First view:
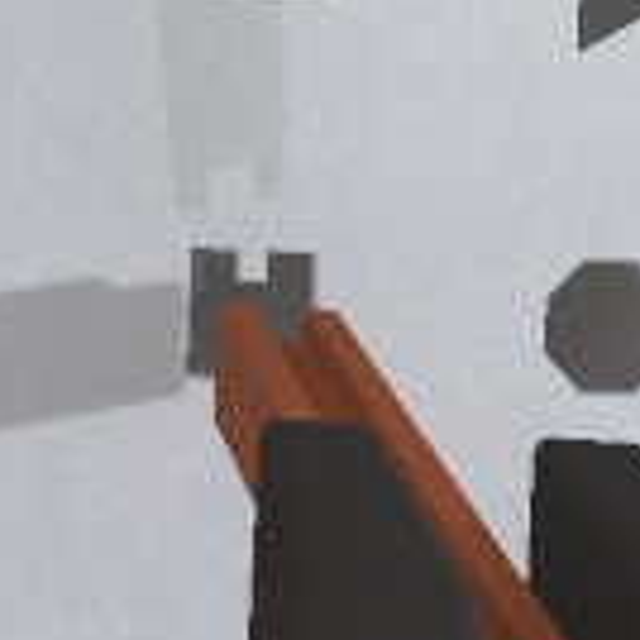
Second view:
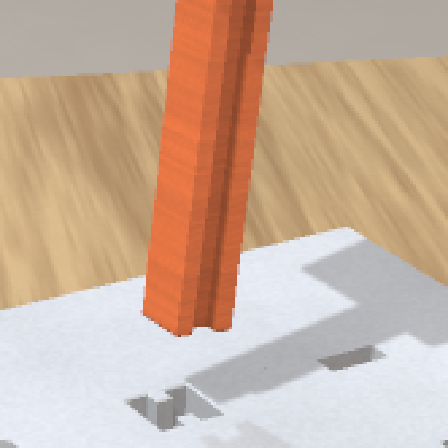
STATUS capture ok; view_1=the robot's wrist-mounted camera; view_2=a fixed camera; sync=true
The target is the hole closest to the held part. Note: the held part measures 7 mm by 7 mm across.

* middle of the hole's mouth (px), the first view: (251, 315)
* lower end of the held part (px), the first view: (274, 362)
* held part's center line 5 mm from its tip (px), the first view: (289, 389)
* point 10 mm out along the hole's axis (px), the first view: (301, 356)
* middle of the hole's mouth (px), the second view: (174, 406)
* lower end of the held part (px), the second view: (186, 324)
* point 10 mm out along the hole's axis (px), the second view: (177, 324)
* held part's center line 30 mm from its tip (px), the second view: (218, 49)
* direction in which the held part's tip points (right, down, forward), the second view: [-0.08, 0.89, 0.44]
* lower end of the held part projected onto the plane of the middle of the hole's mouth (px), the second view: (183, 401)
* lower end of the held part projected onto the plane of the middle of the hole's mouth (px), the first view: (228, 323)

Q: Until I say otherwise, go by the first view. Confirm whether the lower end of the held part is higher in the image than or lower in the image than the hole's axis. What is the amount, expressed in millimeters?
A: lower, 0.5 mm

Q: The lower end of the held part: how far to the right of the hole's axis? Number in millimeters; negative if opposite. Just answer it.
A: -1.5

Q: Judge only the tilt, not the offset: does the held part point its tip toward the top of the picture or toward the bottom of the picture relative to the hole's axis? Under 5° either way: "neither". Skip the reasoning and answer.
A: neither
